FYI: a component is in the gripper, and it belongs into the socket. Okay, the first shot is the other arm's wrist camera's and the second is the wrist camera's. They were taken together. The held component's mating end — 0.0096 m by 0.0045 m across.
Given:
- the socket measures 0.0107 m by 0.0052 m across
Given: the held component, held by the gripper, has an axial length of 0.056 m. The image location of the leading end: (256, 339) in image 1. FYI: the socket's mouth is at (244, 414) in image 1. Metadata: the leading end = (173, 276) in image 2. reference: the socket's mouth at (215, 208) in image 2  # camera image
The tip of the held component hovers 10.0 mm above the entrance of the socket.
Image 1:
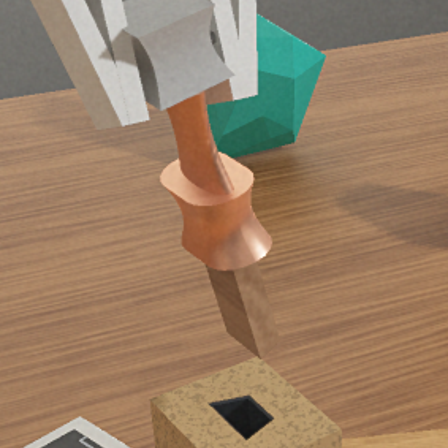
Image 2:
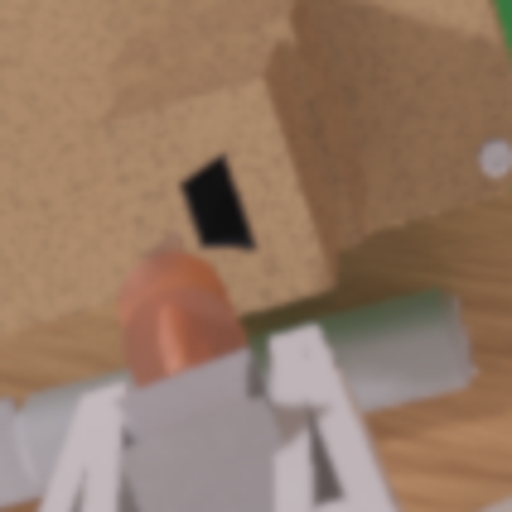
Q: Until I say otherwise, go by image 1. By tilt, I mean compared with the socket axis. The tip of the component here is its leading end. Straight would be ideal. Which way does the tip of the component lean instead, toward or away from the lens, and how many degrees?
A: Away from the lens, 5°
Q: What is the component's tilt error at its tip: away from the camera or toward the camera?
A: The tip is off by 5° away from the camera.
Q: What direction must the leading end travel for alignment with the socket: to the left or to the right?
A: Left
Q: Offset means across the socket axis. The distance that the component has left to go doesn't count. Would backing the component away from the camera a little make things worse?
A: Yes
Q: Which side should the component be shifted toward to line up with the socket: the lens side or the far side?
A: the lens side
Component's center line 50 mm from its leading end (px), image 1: (167, 51)
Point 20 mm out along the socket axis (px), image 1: (235, 301)
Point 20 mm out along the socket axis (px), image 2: (193, 269)
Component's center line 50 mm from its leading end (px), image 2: (212, 463)
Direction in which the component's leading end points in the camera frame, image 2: [-0.08, -0.17, 0.98]
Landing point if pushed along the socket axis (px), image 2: (184, 245)
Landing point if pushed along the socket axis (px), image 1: (260, 393)
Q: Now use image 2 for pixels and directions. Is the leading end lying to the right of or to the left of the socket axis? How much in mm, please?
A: Left, 1.7 mm
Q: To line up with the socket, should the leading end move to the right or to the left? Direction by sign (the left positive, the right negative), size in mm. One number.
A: -1.7
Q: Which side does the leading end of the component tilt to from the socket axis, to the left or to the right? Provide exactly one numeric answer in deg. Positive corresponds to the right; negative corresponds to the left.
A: -9
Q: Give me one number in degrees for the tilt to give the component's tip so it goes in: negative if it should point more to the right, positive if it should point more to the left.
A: -9°
